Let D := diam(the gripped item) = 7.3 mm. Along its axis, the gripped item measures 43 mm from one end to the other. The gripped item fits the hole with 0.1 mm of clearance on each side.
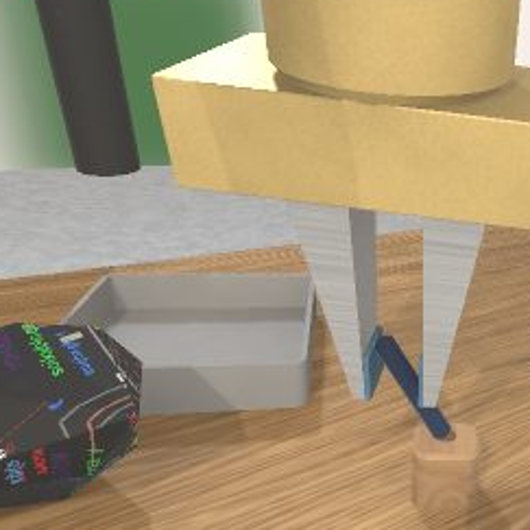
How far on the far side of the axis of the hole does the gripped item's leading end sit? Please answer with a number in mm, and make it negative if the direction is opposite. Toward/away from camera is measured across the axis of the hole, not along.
-8
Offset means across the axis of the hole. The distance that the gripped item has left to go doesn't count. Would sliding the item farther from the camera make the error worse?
No
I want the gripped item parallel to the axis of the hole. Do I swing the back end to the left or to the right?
right
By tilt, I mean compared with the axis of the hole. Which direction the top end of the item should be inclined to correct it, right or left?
It should be inclined to the right.
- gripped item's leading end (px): (443, 433)
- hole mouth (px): (446, 435)
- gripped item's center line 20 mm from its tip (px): (416, 392)
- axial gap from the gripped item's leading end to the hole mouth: 6 mm
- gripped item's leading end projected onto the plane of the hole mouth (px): (442, 448)
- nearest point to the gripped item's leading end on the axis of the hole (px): (447, 421)
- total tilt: 31°
